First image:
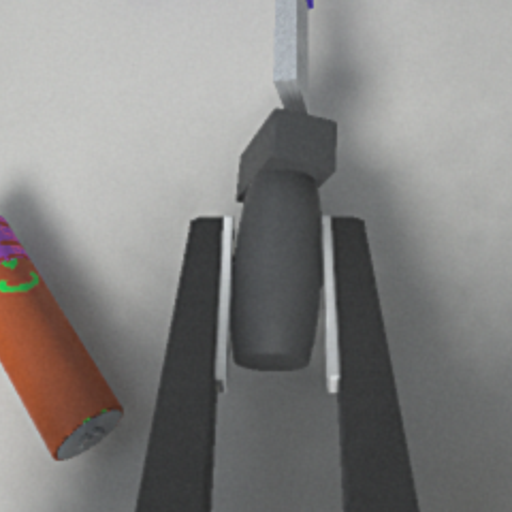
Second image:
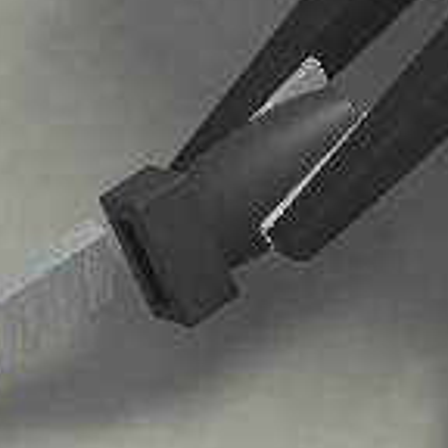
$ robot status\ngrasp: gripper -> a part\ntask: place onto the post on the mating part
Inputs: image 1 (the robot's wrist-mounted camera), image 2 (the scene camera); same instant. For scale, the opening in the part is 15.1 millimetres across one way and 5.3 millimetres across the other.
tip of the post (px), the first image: (291, 98)
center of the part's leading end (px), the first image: (286, 139)
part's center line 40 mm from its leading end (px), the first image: (270, 359)
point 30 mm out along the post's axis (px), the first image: (289, 256)
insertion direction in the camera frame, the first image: [0.02, -0.88, 0.47]
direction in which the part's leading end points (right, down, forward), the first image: [0.07, -0.87, 0.50]
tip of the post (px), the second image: (102, 257)
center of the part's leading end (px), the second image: (143, 262)
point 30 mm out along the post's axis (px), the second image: (252, 158)
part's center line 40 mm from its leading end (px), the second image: (344, 130)
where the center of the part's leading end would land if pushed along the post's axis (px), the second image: (112, 283)
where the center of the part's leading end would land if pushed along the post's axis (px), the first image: (286, 110)
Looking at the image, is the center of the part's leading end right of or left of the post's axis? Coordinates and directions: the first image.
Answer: left
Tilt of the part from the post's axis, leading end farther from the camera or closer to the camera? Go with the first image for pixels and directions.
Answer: farther
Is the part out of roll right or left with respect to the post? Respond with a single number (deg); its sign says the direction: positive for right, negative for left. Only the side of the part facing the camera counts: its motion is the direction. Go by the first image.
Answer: +30
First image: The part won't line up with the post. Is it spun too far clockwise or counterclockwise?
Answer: It's spun 30° too far clockwise.
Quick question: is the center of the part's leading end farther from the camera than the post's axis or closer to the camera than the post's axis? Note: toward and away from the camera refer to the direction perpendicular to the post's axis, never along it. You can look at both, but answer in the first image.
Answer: farther
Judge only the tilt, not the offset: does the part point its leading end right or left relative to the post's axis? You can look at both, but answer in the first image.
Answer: right
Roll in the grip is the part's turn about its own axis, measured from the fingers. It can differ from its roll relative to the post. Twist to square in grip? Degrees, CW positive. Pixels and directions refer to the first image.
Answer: -19°
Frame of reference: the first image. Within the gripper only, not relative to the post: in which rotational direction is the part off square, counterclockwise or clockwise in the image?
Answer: Clockwise
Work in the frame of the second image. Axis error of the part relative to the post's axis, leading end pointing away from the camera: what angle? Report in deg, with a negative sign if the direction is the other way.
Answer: +3
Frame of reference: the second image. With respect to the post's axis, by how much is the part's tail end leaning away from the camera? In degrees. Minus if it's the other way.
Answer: -3
